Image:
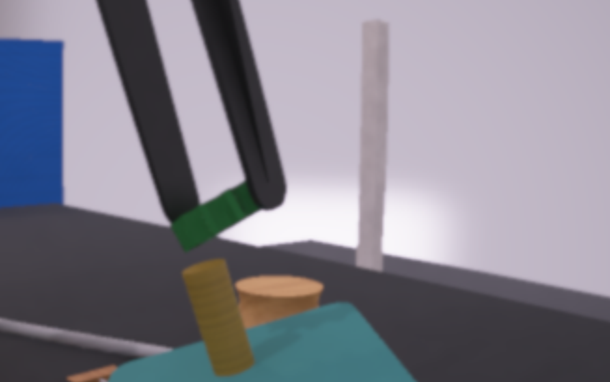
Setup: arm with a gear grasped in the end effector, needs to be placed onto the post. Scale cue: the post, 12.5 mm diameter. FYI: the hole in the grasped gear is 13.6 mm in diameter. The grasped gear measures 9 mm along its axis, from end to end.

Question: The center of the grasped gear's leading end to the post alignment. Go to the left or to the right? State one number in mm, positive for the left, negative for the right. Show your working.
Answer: Leading end at [234, 225], post at [203, 266]
Gap along the axis ≈ 6.5 mm
Pushed straight on, it lands at [240, 245]
Its miss has a component of 41.2 px to the right
Scale that way ≈ 3.44 px/mm
Offset = 41.2 / 3.44 = 12.0 mm
Final answer: 12.0
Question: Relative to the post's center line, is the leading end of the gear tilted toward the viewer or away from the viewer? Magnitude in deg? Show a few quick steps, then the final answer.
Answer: If it were straight, the gear would be seen about 82° from end-on
It's seen about 91° from end-on
Its back end leans 91 - 82 = 9° away from the viewer, so its leading end points toward the viewer
Final answer: 9° toward
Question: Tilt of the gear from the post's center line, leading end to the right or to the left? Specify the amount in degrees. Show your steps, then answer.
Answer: Leading end at [234, 225]
10 mm back along its center line: [217, 196]
If it were straight, that would be at [224, 193]
The difference has a component of 7.4 px to the left
At about 3.34 px/mm, that's 7.4 / 3.34 = 2.2 mm
Its back end leans asin(2.2 / 10) = 13° that way, so its leading end points to the right
Final answer: 13° right
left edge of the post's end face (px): [181, 272]
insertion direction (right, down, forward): [0.27, 0.94, 0.20]
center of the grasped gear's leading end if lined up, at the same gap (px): [196, 244]
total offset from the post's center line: 19.0 mm
